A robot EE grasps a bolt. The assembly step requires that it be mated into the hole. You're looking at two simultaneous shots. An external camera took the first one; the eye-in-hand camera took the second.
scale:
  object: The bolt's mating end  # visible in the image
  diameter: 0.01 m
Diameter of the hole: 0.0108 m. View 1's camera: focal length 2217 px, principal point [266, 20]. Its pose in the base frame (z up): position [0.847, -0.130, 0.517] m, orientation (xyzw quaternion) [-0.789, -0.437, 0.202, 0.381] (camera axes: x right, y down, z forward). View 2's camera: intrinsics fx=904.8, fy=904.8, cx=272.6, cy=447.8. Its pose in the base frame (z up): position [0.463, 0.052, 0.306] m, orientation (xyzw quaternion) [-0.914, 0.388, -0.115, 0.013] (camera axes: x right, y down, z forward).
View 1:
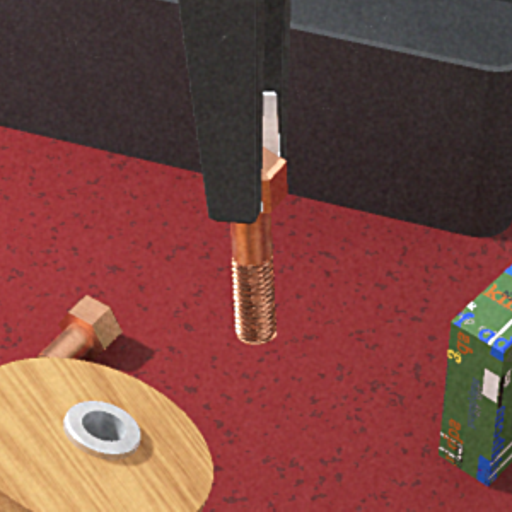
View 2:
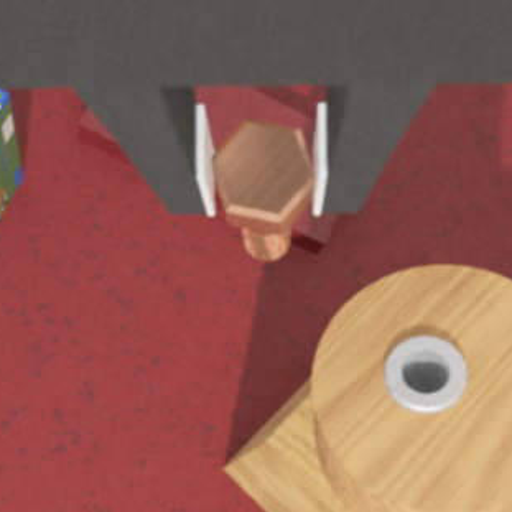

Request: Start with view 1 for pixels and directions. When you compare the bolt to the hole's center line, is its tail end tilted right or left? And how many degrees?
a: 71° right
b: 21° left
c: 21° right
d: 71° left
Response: b
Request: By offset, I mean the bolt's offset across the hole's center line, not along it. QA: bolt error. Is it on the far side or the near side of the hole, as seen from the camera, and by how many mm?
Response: Far side, 33 mm
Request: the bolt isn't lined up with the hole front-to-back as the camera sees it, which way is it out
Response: back, away from the camera
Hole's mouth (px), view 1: [104, 425]
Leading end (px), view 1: [256, 334]
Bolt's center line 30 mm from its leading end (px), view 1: [251, 227]
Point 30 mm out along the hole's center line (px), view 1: [141, 324]
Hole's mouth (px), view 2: [425, 371]
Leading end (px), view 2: [267, 239]
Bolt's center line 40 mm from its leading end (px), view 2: [263, 183]
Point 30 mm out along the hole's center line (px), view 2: [440, 303]
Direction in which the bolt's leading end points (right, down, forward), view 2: [0.01, 0.01, 1.00]
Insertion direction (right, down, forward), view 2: [0.07, 0.35, 0.93]
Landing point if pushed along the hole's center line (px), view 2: [272, 280]
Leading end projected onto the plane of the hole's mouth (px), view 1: [235, 389]
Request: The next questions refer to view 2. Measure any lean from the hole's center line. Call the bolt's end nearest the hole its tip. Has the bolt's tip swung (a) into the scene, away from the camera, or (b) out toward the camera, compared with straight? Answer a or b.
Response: a
